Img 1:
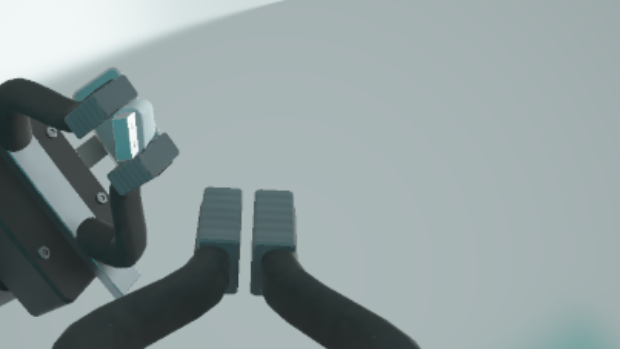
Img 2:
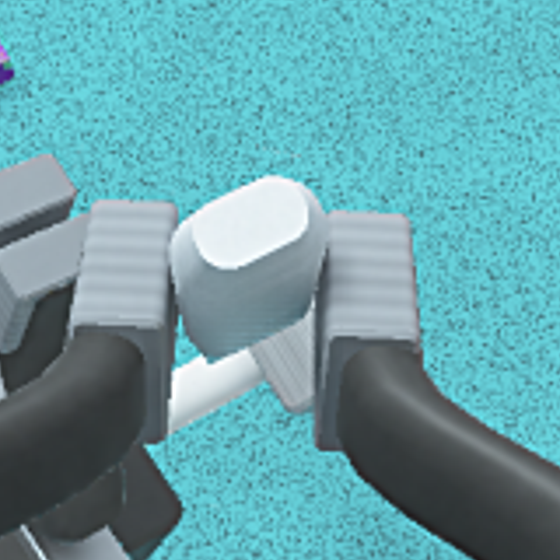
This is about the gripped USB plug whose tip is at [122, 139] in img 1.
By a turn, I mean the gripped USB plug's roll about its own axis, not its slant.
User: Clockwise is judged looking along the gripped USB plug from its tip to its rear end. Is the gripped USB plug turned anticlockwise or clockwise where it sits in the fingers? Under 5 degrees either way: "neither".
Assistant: Clockwise
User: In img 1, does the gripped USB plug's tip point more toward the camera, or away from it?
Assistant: Toward
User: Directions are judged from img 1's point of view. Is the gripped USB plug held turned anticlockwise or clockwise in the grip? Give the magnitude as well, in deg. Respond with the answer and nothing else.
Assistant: 30 degrees clockwise
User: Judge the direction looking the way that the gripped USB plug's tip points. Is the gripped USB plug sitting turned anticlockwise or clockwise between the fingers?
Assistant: Anticlockwise
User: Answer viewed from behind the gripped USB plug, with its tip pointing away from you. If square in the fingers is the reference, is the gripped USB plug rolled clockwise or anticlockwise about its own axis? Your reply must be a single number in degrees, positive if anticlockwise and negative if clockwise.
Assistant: 30
